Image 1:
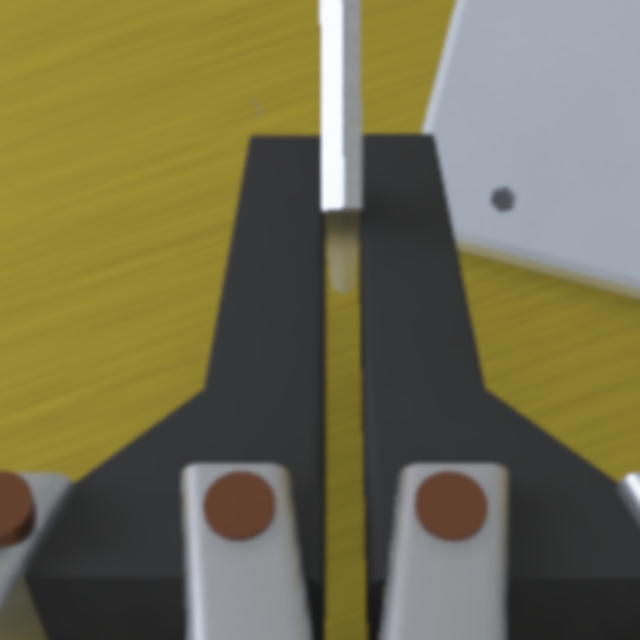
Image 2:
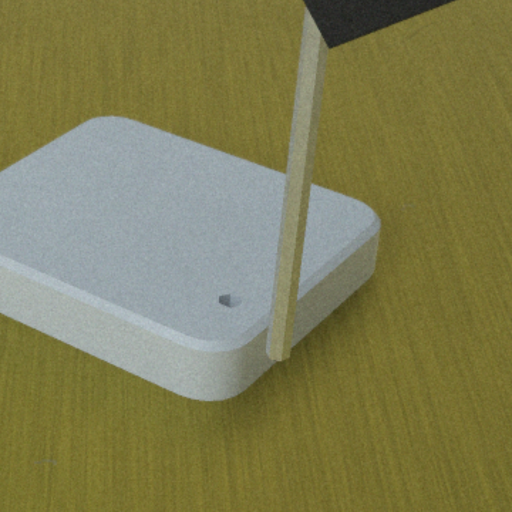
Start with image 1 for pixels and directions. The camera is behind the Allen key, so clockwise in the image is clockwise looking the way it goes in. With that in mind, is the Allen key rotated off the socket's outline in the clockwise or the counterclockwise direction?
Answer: It's rotated off in the counterclockwise direction.

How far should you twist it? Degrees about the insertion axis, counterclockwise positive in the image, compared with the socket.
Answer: -16

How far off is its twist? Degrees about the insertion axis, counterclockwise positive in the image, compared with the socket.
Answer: +16

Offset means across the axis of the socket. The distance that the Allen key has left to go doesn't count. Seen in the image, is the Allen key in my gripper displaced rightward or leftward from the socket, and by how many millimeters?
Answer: Leftward, 23 mm

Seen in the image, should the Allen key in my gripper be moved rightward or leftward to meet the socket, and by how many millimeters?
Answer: Rightward, 23 mm

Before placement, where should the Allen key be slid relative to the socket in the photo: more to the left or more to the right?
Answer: It should be slid more to the right.

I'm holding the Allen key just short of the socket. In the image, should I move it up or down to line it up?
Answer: up

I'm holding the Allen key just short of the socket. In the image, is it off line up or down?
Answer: down
